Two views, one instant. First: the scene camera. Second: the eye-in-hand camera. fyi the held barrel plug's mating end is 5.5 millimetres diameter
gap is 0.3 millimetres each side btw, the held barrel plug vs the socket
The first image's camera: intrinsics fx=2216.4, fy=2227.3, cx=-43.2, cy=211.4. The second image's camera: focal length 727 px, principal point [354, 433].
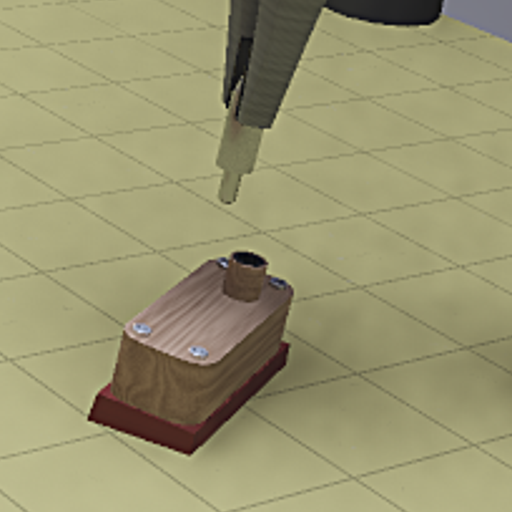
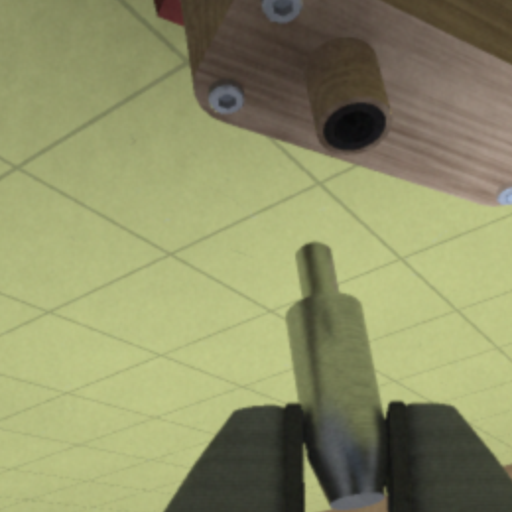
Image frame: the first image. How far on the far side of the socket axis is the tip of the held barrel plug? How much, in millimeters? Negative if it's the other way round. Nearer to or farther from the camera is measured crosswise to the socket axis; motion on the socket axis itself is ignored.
6.0

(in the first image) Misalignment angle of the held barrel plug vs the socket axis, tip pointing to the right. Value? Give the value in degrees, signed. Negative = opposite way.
0
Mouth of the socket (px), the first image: [249, 259]
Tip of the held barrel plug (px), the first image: [225, 201]
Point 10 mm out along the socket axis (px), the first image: [256, 228]
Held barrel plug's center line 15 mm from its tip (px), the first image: [237, 153]
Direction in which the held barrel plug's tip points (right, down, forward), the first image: [-0.18, 0.91, 0.38]
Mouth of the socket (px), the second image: [354, 127]
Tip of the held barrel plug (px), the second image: [312, 249]
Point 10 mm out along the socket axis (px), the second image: [368, 183]
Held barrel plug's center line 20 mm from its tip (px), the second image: [333, 369]
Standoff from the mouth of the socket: 13.6 mm
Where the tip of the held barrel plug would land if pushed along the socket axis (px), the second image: [297, 175]
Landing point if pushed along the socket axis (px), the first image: [215, 242]

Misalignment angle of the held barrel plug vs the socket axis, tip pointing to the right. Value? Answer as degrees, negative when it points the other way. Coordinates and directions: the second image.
1

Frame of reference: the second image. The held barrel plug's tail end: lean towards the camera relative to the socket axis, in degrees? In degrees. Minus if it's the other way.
1
